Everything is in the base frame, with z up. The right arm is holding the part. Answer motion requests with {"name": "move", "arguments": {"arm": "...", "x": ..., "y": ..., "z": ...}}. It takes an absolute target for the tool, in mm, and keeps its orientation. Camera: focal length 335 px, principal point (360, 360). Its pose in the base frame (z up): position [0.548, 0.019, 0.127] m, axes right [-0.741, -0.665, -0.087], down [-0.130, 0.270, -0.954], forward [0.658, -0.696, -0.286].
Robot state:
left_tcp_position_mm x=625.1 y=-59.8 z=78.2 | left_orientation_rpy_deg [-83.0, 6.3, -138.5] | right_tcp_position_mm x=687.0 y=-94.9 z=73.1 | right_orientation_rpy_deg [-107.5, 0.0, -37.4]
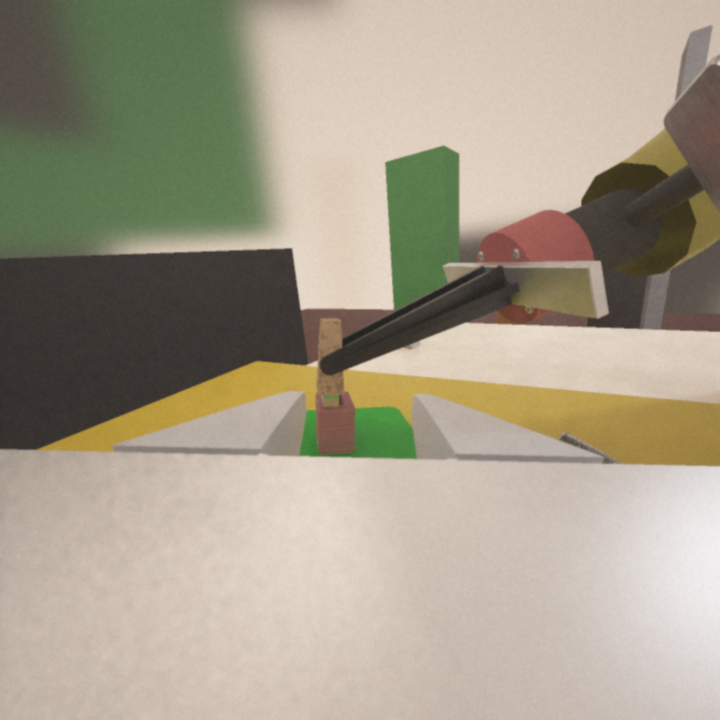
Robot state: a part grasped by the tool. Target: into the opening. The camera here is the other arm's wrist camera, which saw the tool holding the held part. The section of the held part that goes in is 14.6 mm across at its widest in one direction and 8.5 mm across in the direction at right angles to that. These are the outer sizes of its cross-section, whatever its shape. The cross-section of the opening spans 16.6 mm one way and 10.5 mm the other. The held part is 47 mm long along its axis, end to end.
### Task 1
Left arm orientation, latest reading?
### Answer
[-83.0, 6.3, -138.5]
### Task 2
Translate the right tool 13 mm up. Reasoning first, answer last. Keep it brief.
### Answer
Now at x=687.0 y=-94.9 z=73.1
Move by x=0.0 y=0.0 z=13.0
x: 687.0 + 0.0 = 687.0
y: -94.9 + 0.0 = -94.9
z: 73.1 + 13.0 = 86.1
=> {"name": "move", "arguments": {"arm": "right", "x": 687.0, "y": -94.9, "z": 86.1}}
